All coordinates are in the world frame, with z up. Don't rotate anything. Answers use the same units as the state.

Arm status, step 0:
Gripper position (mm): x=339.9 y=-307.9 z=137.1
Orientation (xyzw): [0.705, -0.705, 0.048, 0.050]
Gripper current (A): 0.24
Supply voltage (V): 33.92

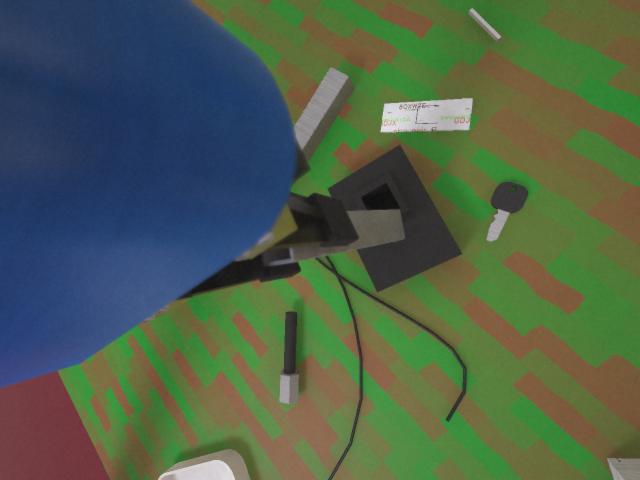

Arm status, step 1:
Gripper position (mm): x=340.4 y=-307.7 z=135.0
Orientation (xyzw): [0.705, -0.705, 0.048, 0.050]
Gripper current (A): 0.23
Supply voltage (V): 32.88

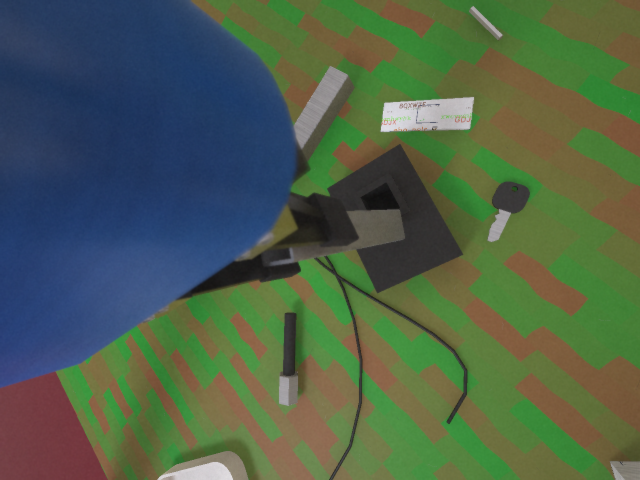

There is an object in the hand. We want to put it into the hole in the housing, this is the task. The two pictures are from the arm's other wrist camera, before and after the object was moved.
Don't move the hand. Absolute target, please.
x=340.4 y=-307.7 z=135.0
